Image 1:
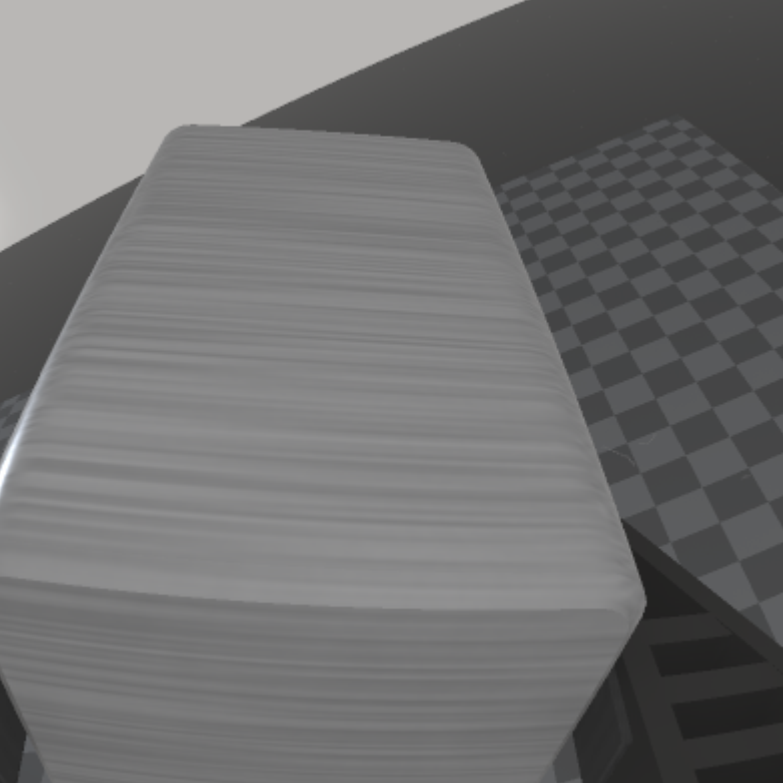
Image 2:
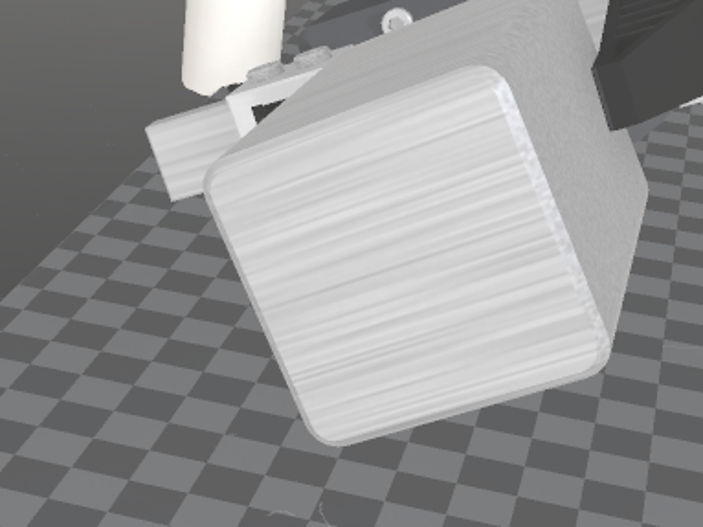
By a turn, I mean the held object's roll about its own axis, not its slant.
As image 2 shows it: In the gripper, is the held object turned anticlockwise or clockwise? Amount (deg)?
anticlockwise, 4°

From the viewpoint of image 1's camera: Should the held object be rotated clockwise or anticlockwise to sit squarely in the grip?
anticlockwise

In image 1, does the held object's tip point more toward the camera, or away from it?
away
